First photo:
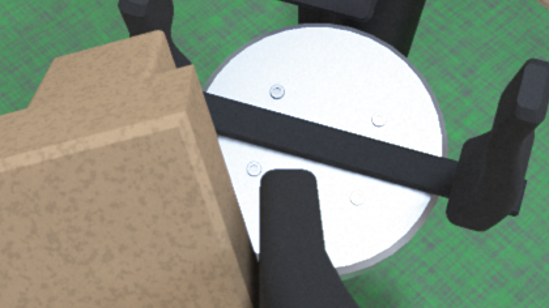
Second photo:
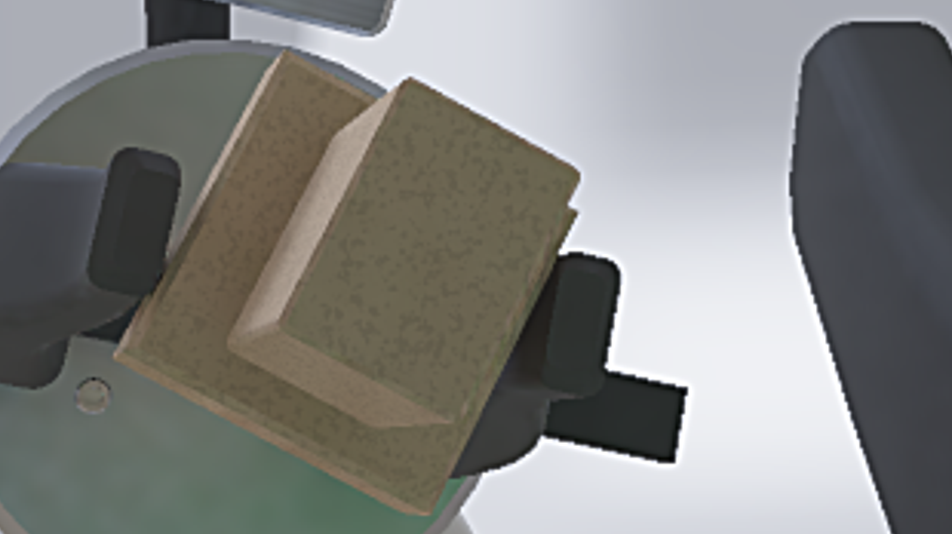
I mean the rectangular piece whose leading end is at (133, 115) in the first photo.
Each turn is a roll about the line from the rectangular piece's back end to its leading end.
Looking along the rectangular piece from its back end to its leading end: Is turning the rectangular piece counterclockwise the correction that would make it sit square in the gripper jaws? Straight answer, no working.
no

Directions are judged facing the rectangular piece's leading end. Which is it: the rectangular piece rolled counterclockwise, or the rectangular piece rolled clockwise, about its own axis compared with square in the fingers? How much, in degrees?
clockwise, 16 degrees

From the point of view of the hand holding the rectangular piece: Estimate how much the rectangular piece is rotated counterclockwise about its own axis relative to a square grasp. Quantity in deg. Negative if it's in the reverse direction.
16
